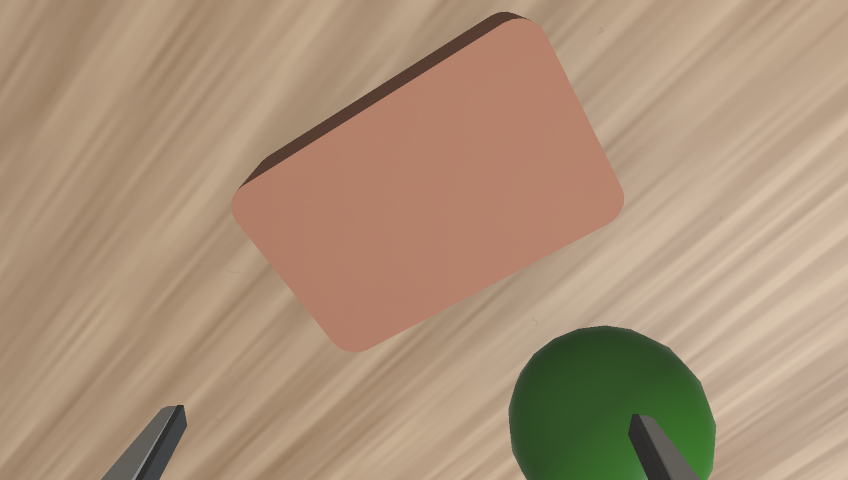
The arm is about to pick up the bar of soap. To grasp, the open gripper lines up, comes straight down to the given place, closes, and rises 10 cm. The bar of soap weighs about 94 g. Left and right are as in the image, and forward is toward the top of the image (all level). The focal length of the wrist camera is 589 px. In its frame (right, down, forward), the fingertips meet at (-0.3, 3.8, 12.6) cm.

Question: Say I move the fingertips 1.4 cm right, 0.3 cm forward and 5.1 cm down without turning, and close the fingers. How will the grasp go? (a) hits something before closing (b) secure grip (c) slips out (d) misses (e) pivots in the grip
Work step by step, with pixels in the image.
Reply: Open fingertips: (296, 286) and (621, 294)
Their height above the table: 1.0 cm
Way in: clear.
The fingers overlap it by 1.5 cm from their tips.
They meet a corner or a slope.
That's too steep for friction to hold.
Answer: c

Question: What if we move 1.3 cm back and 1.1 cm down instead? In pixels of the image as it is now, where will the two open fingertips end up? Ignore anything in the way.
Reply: (212, 424) and (606, 432)

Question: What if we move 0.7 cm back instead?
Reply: (191, 439) and (625, 447)

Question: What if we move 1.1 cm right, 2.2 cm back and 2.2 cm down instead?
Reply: (273, 424) and (632, 431)
